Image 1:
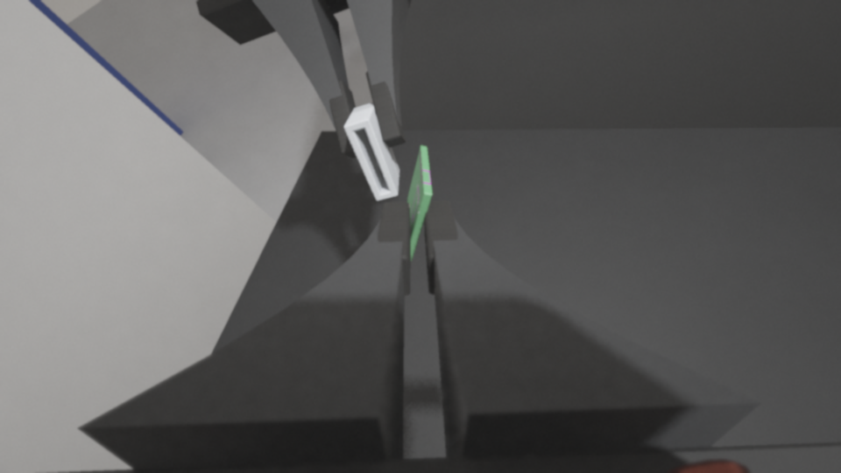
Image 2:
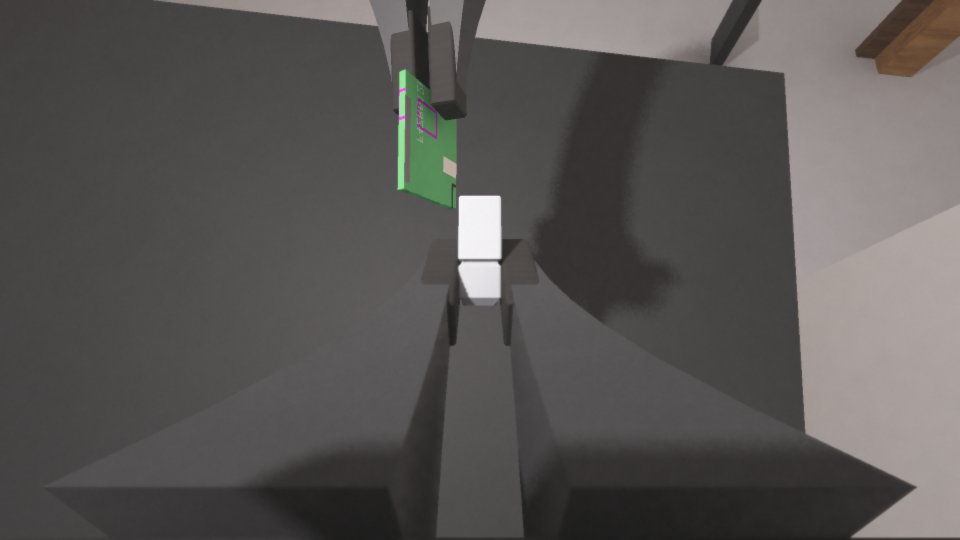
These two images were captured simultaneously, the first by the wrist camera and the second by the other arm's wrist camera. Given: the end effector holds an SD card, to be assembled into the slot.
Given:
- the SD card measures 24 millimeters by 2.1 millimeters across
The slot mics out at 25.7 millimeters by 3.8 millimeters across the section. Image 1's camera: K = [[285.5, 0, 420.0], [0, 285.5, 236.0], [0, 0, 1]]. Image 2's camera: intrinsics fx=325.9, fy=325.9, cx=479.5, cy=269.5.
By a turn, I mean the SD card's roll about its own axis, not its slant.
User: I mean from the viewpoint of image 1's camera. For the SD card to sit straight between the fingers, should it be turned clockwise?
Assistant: no
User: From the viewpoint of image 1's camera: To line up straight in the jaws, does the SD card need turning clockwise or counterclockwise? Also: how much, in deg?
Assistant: 15° counterclockwise
